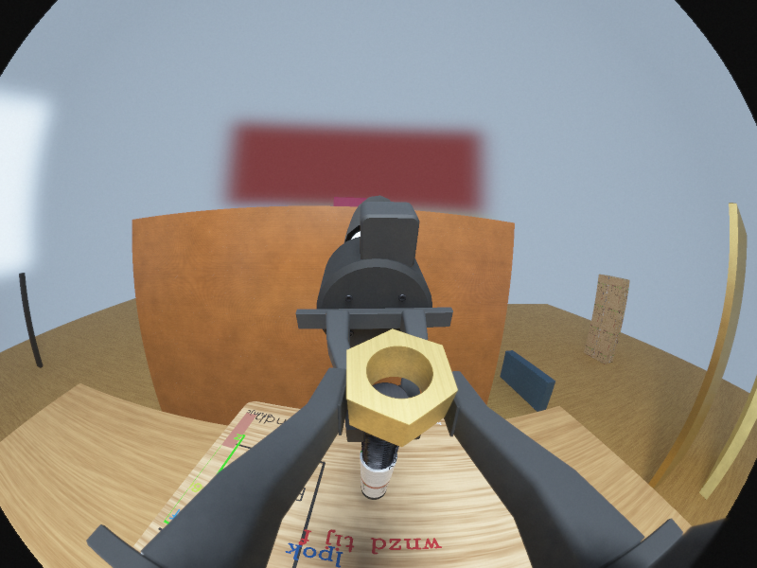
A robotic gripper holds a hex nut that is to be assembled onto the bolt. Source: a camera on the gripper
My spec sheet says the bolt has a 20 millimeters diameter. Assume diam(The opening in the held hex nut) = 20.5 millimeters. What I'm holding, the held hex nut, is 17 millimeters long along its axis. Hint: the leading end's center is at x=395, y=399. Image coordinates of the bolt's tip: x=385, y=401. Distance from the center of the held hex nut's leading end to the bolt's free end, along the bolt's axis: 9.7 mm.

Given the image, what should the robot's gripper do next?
Move the hex nut 3.3 mm to the left and 4.7 mm further from the camera. Then slide it straight on.
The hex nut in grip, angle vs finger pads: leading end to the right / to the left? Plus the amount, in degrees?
0.0°
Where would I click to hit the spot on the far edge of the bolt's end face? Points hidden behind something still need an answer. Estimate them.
x=388, y=382
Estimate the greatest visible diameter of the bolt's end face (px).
46 px
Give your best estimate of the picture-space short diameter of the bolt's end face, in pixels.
38 px
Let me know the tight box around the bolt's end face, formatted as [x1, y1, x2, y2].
[362, 382, 408, 421]
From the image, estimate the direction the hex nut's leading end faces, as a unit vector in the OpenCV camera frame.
[0.00, 0.82, 0.58]
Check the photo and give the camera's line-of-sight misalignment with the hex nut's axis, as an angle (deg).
32.0°
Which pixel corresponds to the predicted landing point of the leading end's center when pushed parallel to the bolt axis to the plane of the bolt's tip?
x=392, y=412
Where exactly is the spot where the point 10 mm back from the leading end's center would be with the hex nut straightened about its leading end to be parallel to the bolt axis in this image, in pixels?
x=397, y=383
